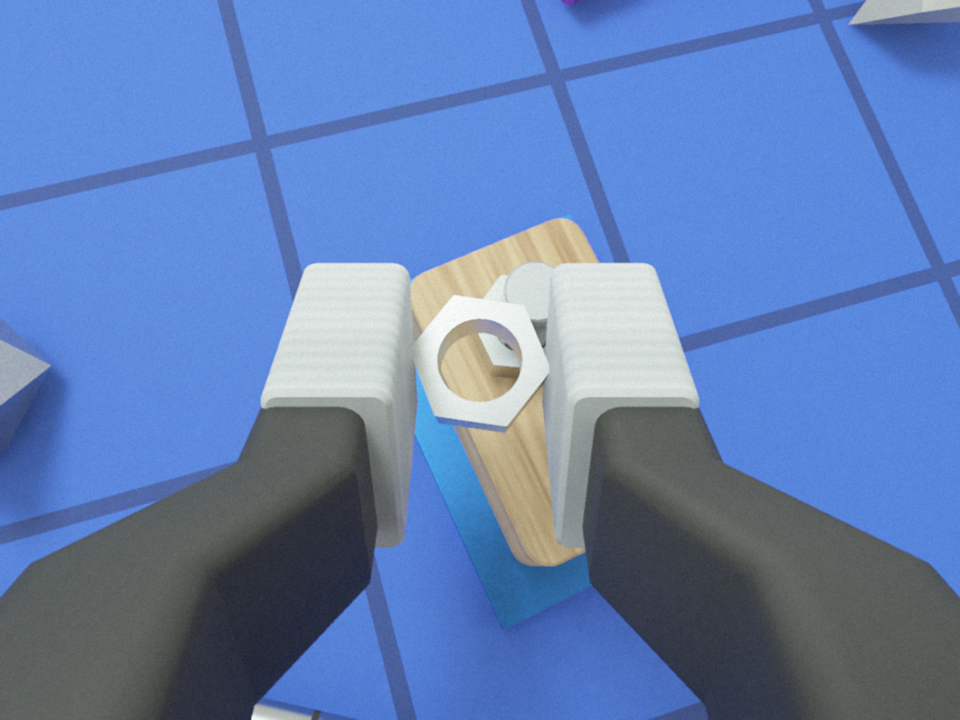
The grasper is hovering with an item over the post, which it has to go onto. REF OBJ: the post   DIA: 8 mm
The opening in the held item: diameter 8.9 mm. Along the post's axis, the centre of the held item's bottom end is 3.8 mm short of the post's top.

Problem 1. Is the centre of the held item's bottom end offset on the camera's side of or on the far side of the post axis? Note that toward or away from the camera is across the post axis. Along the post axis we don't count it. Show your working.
Leading end at [480, 371], post at [536, 290]
Gap along the axis ≈ 3.8 mm
Pushed straight on, it lands at [478, 379]
Its miss has a component of 102.6 px towards the camera
Scale that way ≈ 8.05 px/mm
Offset = 102.6 / 8.05 = 12.7 mm
Final answer: camera's side
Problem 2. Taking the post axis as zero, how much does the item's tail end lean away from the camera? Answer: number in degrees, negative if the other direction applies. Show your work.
Leading end at [480, 371]
10 mm back along its center line: [479, 353]
If it were straight, that would be at [486, 347]
The difference has a component of 7.3 px towards the camera
At about 9.7 px/mm, that's 7.3 / 9.7 = 0.8 mm
Its tail end leans asin(0.8 / 10) = 5° that way, so its leading end points away from the camera
Final answer: -5
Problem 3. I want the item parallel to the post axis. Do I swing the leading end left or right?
left
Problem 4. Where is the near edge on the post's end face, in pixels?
[527, 319]
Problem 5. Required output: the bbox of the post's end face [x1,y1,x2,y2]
[504, 261, 567, 321]
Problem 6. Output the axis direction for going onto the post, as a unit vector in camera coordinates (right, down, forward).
[-0.06, 0.26, 0.96]
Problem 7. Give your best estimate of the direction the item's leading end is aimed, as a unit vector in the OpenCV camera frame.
[0.01, 0.20, 0.98]
